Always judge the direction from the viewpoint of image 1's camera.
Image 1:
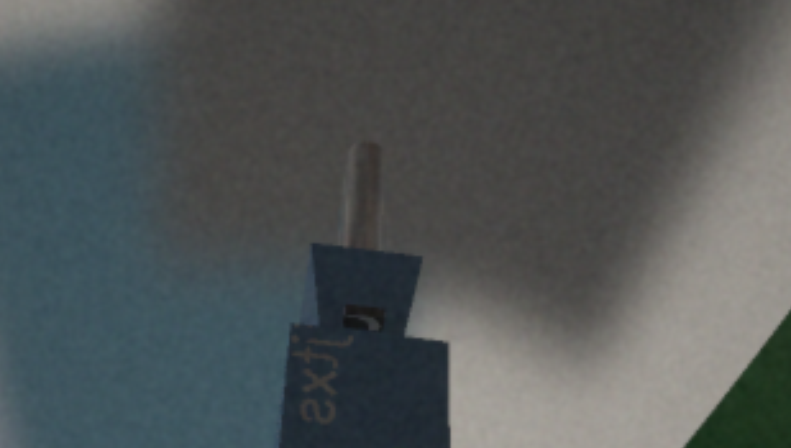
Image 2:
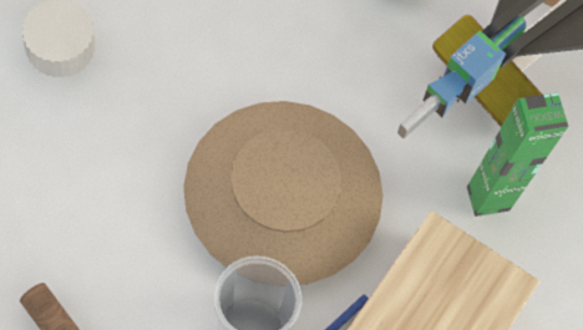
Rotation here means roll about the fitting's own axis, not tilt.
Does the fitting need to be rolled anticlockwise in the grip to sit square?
Yes
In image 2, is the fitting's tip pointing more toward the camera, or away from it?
Toward
